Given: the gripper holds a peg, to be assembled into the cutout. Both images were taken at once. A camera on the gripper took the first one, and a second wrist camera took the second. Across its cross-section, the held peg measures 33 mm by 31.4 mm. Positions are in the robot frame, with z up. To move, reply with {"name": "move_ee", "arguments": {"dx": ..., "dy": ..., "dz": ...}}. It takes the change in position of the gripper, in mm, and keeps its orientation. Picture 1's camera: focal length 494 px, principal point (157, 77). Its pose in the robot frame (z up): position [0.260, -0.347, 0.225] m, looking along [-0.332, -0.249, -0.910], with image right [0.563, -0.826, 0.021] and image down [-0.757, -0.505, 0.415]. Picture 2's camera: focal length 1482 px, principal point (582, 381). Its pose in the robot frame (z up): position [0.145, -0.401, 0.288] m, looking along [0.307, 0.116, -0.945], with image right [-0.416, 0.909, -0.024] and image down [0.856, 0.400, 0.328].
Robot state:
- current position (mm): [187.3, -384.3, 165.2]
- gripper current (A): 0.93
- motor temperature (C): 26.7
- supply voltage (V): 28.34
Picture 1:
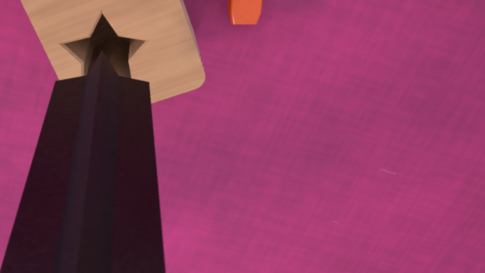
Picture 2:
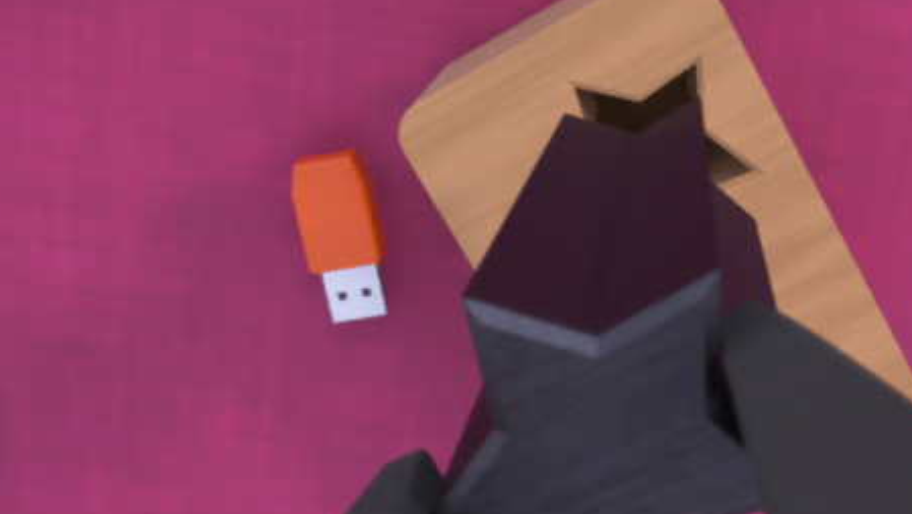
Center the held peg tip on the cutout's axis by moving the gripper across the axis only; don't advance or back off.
{"name": "move_ee", "arguments": {"dx": -0.1, "dy": 1.9, "dz": 0.0}}

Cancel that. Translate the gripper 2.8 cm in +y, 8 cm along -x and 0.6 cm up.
{"name": "move_ee", "arguments": {"dx": -80.0, "dy": 28.0, "dz": 6.0}}
